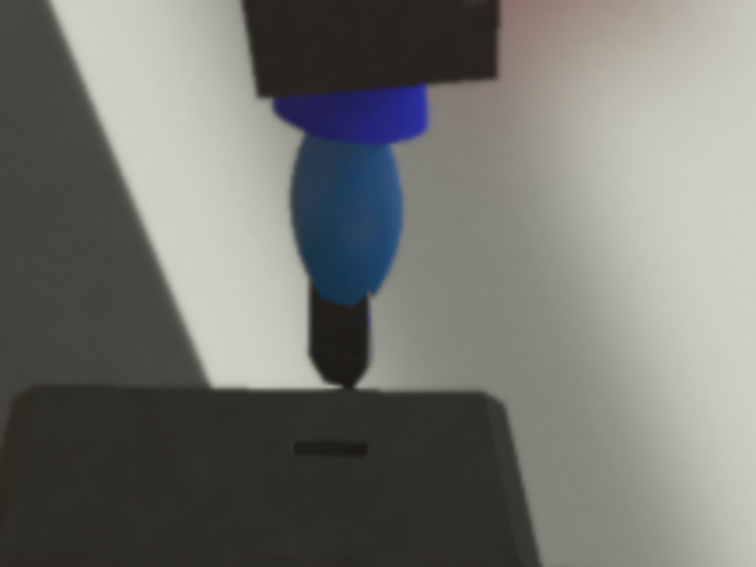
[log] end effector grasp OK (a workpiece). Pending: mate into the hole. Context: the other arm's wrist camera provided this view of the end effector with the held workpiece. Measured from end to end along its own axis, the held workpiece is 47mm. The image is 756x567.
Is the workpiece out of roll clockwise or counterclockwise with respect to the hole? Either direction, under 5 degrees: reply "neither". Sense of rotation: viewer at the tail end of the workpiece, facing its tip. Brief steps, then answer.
Across its tip, its midline runs from (324, 379) to (355, 387)
Matched to the hole, that would run from (323, 383) to (356, 383)
So it's rolled about 22° clockwise
Answer: Clockwise

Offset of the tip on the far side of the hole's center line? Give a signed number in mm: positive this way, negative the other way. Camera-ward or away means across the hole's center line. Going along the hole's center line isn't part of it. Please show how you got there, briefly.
Tip at (339, 383), hole at (330, 447)
Gap along the axis ≈ 3.9 mm
Pushed straight in, it lands at (338, 437)
Its miss has a component of 10.6 px to the far side
Scale that way ≈ 7.04 px/mm
Offset = 10.6 / 7.04 = 1.5 mm
Answer: 1.5

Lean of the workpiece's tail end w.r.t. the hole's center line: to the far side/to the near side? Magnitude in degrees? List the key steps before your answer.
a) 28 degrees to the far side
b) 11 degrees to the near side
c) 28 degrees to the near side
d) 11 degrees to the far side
If it were straight, the workpiece would be seen about 65° from end-on
It's seen about 54° from end-on
Its tail end leans 65 - 54 = 11° to the near side, so its tip points to the far side
Answer: b
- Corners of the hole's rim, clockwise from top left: (293, 439), (366, 440), (367, 455), (293, 454)
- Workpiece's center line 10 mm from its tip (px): (344, 249)
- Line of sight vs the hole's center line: 63 degrees
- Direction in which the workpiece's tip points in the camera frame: [-0.03, 0.71, 0.71]
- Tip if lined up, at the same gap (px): (331, 393)
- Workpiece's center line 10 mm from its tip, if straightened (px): (344, 234)
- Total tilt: 11 degrees
